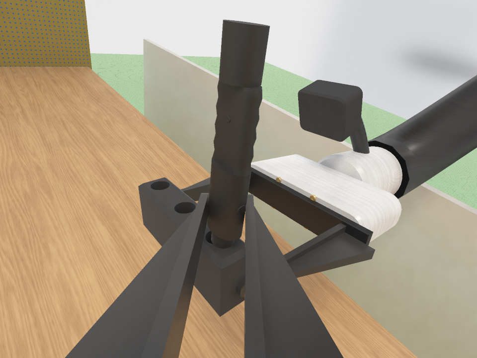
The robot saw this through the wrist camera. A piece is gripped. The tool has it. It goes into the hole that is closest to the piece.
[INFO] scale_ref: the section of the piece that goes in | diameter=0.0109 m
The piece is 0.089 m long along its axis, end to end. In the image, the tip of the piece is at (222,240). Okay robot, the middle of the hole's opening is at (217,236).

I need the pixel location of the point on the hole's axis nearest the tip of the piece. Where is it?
(217,235)
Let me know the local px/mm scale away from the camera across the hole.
1.4
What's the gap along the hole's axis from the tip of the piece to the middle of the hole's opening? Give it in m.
0.0007 m
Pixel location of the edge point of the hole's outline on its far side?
(217,229)
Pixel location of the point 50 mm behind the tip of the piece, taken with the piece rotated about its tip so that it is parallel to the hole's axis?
(224,136)
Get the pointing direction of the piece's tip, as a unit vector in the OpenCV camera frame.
[-0.12, 0.85, 0.51]
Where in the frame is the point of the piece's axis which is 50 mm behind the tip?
(233,140)
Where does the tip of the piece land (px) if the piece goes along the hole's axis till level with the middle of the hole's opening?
(222,241)
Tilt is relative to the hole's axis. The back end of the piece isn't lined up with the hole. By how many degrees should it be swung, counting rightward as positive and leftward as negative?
-4°
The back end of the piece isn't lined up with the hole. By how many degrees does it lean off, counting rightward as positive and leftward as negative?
+4°
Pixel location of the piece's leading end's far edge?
(223,232)
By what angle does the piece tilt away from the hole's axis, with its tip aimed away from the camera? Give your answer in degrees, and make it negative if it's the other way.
4
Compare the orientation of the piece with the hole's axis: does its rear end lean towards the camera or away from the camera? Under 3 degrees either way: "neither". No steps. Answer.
towards
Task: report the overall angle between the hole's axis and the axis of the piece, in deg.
6 degrees
